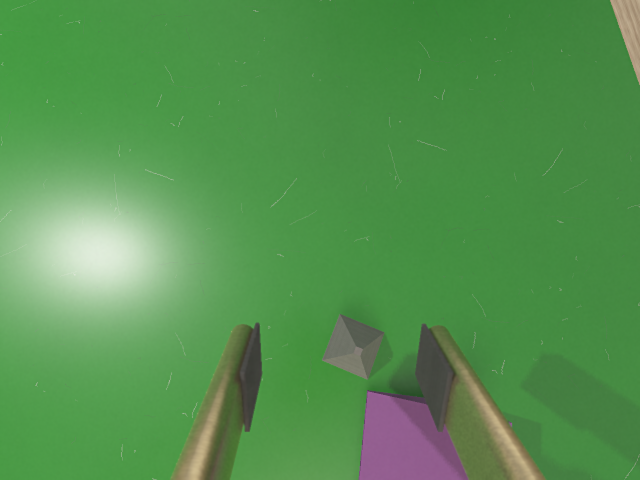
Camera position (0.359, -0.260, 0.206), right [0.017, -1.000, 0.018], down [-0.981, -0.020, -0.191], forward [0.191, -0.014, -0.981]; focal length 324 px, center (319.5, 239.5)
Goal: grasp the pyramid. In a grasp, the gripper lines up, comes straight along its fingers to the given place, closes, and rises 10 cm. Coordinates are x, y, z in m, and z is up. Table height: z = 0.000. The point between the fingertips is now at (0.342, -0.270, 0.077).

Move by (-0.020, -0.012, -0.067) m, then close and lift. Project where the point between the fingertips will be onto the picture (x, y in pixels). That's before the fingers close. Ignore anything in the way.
(352, 368)

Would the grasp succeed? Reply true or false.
false

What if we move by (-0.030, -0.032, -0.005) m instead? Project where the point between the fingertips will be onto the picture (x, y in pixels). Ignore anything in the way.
(420, 430)

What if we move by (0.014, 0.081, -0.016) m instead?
(150, 306)

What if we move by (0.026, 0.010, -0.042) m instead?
(313, 285)

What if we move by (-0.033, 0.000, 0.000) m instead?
(339, 443)
